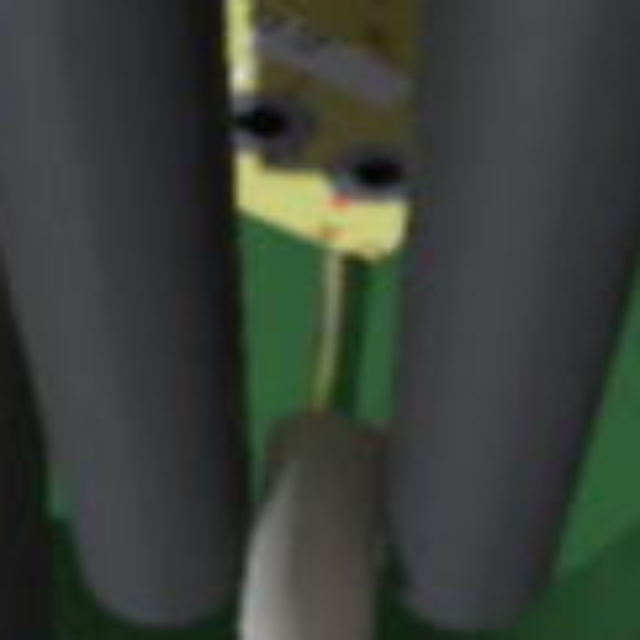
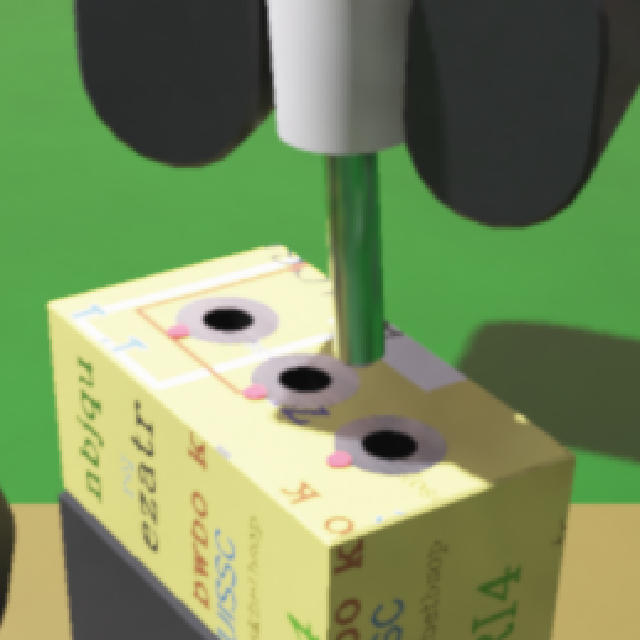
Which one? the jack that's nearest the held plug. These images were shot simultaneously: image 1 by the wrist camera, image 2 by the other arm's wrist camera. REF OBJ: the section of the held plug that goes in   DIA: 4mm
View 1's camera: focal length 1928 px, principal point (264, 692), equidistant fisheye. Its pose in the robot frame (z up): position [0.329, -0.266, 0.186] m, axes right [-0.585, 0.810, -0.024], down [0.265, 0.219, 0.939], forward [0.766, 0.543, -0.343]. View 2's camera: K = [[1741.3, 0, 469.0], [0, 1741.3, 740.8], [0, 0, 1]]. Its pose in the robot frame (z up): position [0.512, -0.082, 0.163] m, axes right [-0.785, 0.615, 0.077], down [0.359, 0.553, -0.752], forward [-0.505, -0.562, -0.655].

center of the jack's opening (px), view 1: (377, 174)
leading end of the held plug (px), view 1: (349, 257)
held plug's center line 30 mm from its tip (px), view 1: (313, 573)
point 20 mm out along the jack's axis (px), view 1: (378, 372)
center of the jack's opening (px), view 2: (389, 445)
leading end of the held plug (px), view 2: (360, 359)
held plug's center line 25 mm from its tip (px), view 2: (343, 27)
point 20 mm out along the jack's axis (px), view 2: (402, 211)
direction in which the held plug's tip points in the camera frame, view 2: [0.01, 0.78, 0.63]
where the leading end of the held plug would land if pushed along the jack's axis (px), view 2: (356, 447)
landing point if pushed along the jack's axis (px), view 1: (349, 182)
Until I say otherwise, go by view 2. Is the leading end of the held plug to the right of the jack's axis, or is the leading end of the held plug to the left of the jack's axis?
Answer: left
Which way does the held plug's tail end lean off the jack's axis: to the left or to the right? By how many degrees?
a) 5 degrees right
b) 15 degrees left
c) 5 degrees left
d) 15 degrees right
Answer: c
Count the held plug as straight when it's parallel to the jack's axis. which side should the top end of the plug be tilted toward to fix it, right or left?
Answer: right
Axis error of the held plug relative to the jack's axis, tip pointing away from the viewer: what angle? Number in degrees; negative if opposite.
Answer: -2
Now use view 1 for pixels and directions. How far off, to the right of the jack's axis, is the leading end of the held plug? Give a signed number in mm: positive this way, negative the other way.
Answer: -2
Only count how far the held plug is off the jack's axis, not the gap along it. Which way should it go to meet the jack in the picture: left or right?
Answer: Right
